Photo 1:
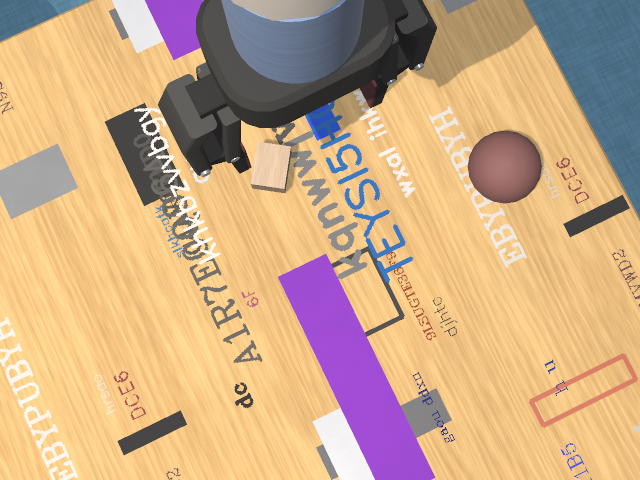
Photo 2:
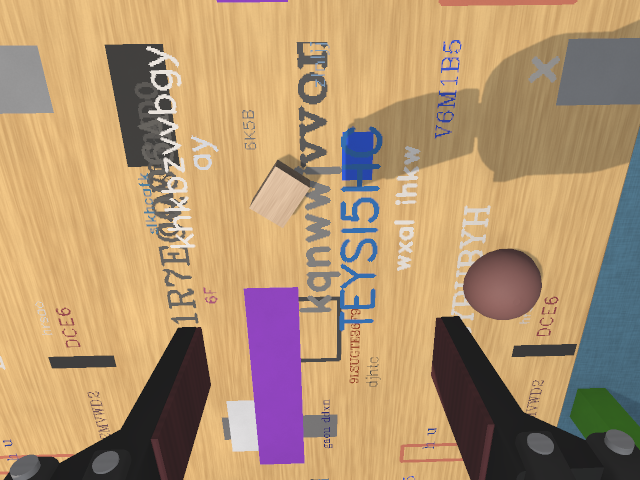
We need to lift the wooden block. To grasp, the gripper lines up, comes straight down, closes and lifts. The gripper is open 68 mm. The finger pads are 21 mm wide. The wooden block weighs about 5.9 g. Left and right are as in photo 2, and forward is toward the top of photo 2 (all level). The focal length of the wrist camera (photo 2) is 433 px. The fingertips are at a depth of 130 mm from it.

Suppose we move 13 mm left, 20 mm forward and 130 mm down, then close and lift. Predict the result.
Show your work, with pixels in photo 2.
Open fingertips: [230, 177] and [352, 173]
Their height above the table: 6 mm
Way in: clear.
The fingers overlap it by 11 mm from their tips.
Width at the pads: 29 mm
Once gripped, the pads press on it about 5° from head-on.
Weight: about 5.9 g
Center of mass: [280, 193], 8 mm horizontally from the middle of where it's gripped
The pads can hold that.
Answer: It's held firmly, and lifts cleanly.

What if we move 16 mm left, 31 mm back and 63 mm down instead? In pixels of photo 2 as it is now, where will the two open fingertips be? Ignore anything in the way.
[208, 324] and [355, 318]

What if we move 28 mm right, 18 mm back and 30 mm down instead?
[301, 344] and [479, 336]
